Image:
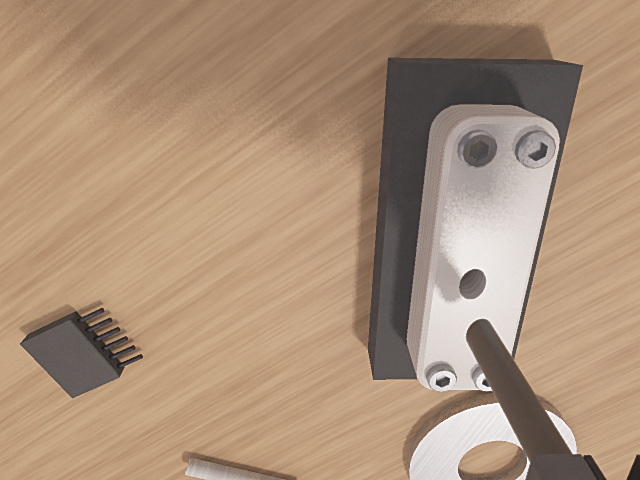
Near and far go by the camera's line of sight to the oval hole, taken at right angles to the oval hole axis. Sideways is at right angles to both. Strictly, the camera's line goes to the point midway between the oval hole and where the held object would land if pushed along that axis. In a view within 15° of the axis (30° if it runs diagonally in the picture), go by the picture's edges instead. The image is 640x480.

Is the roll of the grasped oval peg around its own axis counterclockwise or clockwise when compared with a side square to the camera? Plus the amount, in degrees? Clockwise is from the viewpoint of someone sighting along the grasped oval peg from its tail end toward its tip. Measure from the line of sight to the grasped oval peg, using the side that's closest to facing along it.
32.2° clockwise
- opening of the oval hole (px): [472, 284]
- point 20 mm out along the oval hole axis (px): [509, 344]
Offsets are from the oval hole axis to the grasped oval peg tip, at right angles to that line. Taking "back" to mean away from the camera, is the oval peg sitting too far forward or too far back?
too far back
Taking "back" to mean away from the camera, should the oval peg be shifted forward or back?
forward
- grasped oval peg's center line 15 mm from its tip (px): [511, 389]
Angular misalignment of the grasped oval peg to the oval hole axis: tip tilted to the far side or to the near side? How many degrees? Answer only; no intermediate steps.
2.8° to the near side
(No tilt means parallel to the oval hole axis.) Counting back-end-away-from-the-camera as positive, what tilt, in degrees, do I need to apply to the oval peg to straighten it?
-2.8 degrees
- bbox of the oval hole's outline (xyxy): [459, 268, 486, 299]
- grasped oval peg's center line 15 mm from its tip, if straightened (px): [508, 387]
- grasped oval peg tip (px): [479, 333]
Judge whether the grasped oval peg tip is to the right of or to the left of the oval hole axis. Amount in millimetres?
3.7 mm left
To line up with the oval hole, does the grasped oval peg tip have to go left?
no
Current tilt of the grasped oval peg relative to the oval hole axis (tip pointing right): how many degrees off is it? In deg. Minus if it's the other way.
-1.1
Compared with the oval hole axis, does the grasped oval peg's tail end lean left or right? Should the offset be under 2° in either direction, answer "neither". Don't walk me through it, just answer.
neither
